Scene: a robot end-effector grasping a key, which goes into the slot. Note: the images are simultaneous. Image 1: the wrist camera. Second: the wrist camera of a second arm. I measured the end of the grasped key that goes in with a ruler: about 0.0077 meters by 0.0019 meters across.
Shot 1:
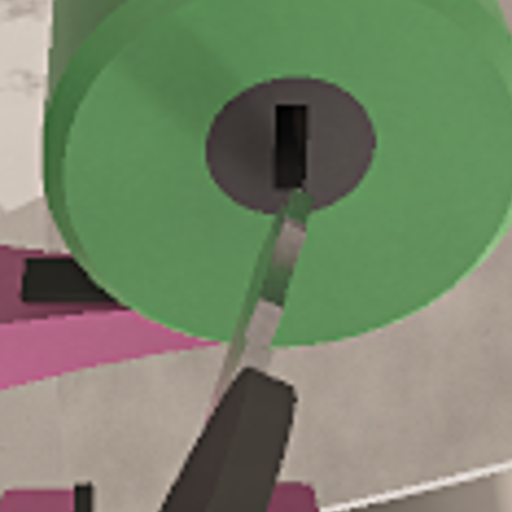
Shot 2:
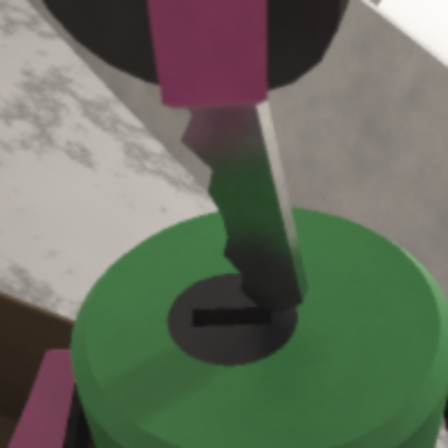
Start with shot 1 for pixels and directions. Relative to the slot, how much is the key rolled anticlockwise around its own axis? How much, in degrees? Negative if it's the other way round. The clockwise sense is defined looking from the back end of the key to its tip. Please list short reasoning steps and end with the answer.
Across its tip, its midline runs from [285, 196] to [306, 206]
Matched to the slot, that would run from [284, 199] to [307, 202]
So it's rolled about 22° clockwise
=> -22
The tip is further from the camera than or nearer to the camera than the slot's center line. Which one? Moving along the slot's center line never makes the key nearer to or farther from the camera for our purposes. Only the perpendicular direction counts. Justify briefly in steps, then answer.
Shot 1: tip at [295, 201], slot at [290, 148]
Shot 2: tip at [273, 303], slot at [232, 316]
Let g be the gap along the axis, d the offset away from shot 1's camera, and s the offset to the right in shot 1
s ≈ -0.2 mm
In shot 1 it looks 4.3 mm out along the axis: 0.59 g + 0.81 d = 4.3
In shot 2 it looks 4.4 mm across the axis (right is positive): 0.99 d - 0.1 s = 4.4
Solving: g = 1.2 mm, d = 4.4 mm
=> Further
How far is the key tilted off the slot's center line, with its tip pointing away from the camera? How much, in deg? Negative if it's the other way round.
+10
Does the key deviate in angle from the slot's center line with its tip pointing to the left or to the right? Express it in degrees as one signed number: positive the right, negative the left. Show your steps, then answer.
Tip at [295, 201]
30 mm back along its center line: [226, 428]
If it were straight, that would be at [335, 481]
The difference has a component of 100.0 px to the left
At about 15.49 px/mm, that's 100.0 / 15.49 = 6.5 mm
Its back end leans asin(6.5 / 30) = 13° that way, so its tip points to the right
=> +13
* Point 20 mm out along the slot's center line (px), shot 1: [315, 318]
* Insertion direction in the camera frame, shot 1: [-0.02, -0.56, 0.83]
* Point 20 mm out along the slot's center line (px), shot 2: [219, 157]
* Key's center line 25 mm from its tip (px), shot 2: [225, 139]
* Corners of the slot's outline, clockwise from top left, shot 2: [192, 309], [272, 306], [273, 324], [191, 327]
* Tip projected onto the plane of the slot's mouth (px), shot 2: [274, 311]
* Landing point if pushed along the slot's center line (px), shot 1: [294, 191]
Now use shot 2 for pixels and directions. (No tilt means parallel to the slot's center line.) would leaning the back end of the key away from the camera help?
yes
